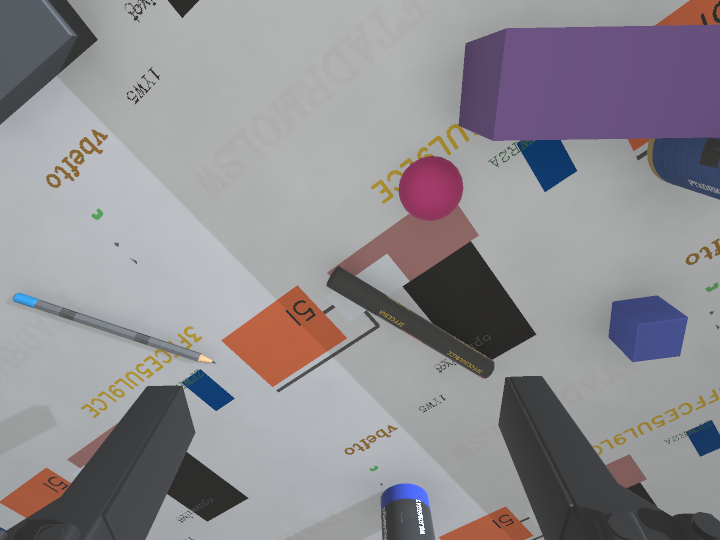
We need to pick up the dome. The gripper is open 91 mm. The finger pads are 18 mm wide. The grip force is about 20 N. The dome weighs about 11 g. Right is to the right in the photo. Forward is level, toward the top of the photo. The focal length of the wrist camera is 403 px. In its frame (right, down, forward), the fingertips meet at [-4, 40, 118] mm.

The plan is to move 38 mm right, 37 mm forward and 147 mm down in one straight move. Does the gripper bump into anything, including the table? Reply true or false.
false

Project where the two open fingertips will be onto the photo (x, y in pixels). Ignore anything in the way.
[338, 177] and [494, 172]

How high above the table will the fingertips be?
19 mm

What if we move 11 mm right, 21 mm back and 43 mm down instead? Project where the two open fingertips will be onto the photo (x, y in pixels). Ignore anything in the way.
[264, 372] and [487, 366]

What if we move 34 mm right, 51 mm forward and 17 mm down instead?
[302, 223] and [633, 213]

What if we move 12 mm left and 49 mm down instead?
[206, 320] and [433, 314]

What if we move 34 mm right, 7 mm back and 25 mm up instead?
[293, 508] and [669, 499]

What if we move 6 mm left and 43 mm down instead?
[217, 328] and [451, 321]

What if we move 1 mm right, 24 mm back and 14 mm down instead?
[218, 432] and [480, 426]
